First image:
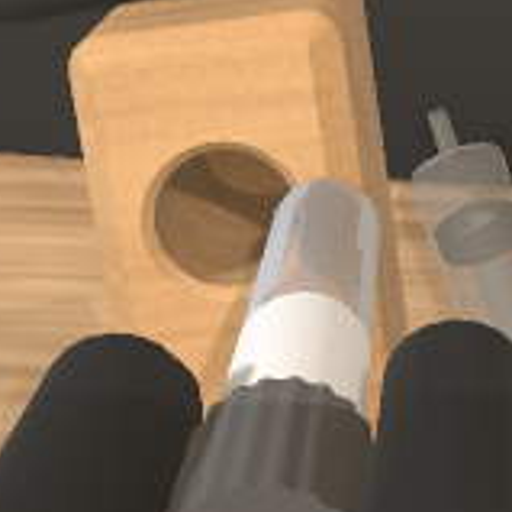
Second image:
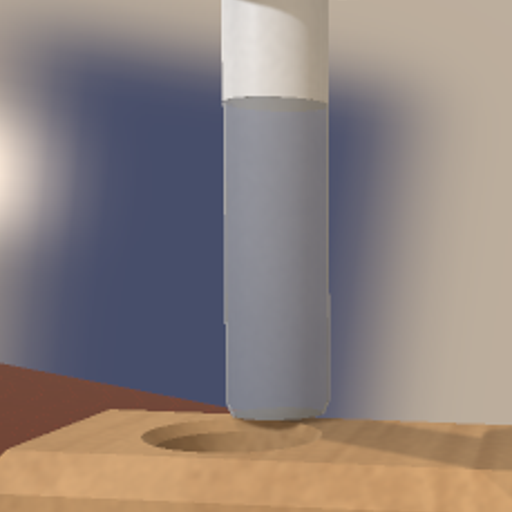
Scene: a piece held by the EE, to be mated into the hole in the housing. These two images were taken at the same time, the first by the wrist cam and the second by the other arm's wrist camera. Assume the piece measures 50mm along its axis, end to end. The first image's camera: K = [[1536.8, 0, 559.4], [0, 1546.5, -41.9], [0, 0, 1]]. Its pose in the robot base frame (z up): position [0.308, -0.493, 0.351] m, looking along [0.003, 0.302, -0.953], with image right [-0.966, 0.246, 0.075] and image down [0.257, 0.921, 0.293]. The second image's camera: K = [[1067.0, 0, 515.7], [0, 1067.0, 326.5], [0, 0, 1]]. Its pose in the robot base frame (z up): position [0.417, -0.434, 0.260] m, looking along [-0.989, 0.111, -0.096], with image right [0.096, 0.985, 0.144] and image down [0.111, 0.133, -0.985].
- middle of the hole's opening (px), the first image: (224, 222)
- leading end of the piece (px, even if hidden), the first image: (327, 225)
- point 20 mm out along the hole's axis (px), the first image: (178, 331)
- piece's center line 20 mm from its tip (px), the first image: (308, 326)
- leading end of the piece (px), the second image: (278, 413)
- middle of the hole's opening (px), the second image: (233, 434)
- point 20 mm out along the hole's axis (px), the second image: (235, 160)
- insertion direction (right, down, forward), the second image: [-0.03, 1.00, 0.09]
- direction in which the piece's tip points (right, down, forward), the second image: [-0.01, 1.00, 0.06]
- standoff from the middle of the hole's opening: 0.3 mm
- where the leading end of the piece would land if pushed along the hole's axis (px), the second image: (278, 417)
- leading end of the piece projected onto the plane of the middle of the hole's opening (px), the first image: (327, 224)

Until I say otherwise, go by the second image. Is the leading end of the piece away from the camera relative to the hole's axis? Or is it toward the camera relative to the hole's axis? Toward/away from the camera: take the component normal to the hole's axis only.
away

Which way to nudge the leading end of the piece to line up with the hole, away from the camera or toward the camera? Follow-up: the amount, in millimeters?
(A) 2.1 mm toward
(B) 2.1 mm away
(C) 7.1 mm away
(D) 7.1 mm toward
D

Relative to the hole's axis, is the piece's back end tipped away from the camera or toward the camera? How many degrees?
away, 2°
